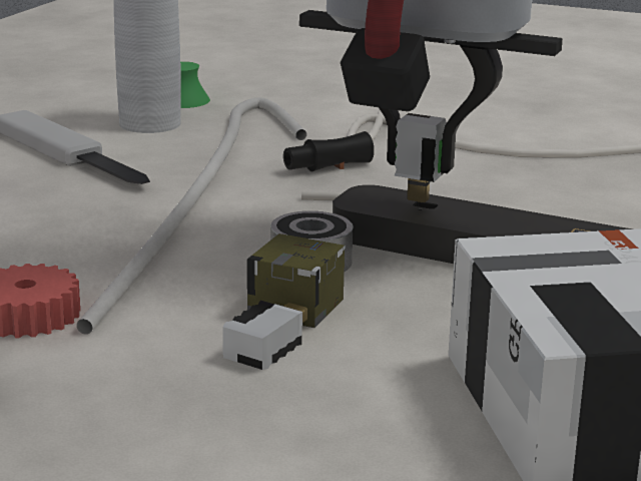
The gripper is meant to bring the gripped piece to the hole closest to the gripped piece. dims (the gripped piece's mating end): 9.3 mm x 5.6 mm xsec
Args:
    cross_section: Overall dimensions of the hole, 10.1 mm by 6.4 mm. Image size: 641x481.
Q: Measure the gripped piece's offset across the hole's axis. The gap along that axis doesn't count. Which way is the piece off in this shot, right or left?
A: It's off to the left.

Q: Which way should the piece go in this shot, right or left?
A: It should go right.
